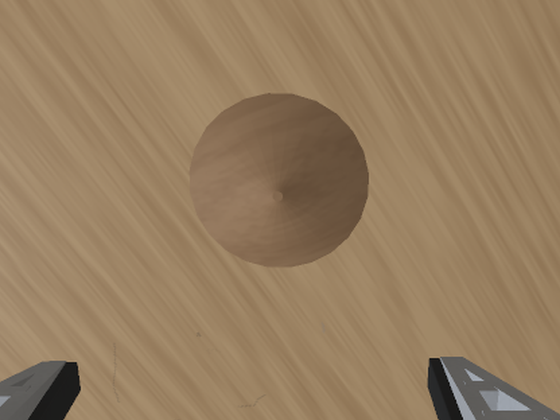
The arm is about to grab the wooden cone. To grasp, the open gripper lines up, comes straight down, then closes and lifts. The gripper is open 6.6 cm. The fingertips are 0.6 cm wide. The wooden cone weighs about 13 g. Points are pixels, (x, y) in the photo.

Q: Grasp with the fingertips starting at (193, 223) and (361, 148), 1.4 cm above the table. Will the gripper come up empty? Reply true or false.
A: true
